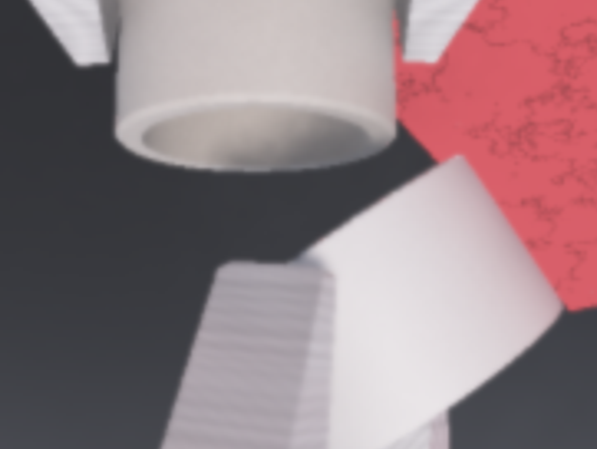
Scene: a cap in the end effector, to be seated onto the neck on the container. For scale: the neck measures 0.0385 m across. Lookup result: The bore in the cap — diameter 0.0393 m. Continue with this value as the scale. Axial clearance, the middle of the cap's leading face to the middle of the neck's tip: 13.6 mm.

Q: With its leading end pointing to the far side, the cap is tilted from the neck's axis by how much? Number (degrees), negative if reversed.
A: -4

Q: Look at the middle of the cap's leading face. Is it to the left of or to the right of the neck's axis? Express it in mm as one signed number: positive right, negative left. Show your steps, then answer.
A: Leading end at (333, 242), neck at (256, 140)
Gap along the axis ≈ 13.6 mm
Pushed straight on, it lands at (333, 149)
Its miss has a component of 77.0 px right
Scale that way ≈ 7.15 px/mm
Offset = 77.0 / 7.15 = 10.8 mm
So: 10.8

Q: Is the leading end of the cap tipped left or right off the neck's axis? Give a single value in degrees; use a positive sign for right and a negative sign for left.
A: -34

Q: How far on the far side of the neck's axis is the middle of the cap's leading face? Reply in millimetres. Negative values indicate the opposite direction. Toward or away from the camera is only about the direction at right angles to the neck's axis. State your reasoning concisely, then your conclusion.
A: Leading end at (333, 242), neck at (256, 140)
Gap along the axis ≈ 13.6 mm
Pushed straight on, it lands at (333, 149)
Its miss has a component of 8.4 px to the far side
Scale that way ≈ 1.79 px/mm
Offset = 8.4 / 1.79 = 4.7 mm
So: 4.7

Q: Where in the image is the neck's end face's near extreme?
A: (249, 101)

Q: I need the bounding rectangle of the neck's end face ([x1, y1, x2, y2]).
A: [121, 101, 390, 170]

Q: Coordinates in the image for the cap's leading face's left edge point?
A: (205, 331)

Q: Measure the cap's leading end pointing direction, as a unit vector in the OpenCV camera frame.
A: [-0.57, -0.82, -0.02]

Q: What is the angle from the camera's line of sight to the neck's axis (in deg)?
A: 75°

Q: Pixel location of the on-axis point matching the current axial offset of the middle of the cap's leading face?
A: (255, 237)
